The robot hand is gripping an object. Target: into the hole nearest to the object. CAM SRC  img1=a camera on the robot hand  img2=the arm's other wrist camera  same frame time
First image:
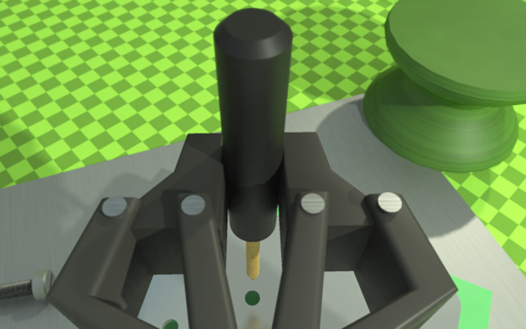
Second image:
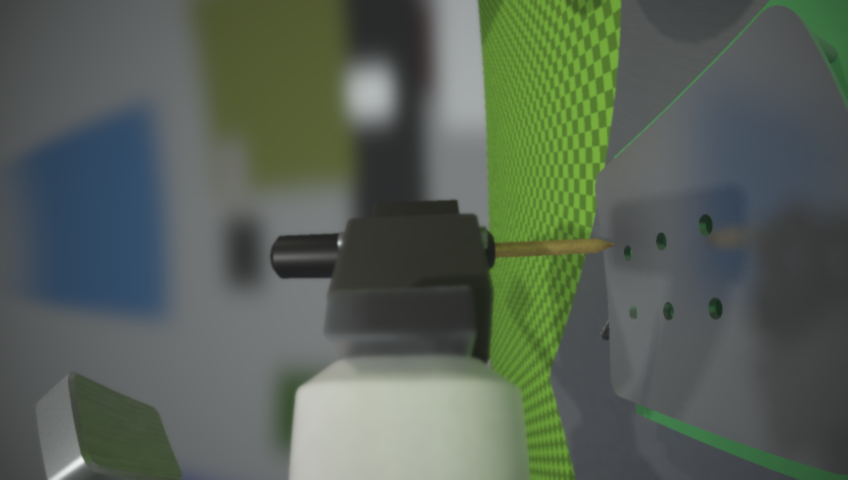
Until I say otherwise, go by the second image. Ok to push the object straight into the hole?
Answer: Yes. It's lined up and straight, so guide it straight in.
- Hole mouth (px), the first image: [252, 298]
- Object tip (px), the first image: [252, 279]
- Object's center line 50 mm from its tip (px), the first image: [252, 205]
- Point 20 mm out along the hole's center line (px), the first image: [252, 278]
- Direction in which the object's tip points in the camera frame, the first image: [-0.02, 0.61, 0.79]
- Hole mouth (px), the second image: [661, 241]
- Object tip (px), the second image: [614, 244]
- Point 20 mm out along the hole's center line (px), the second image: [612, 244]
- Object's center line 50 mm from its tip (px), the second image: [457, 251]
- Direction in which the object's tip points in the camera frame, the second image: [1.00, -0.04, -0.01]
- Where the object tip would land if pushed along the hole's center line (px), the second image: [662, 242]
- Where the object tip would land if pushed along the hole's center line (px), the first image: [253, 299]

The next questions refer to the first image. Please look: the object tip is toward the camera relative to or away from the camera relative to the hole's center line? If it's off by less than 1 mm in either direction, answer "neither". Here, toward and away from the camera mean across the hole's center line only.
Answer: neither
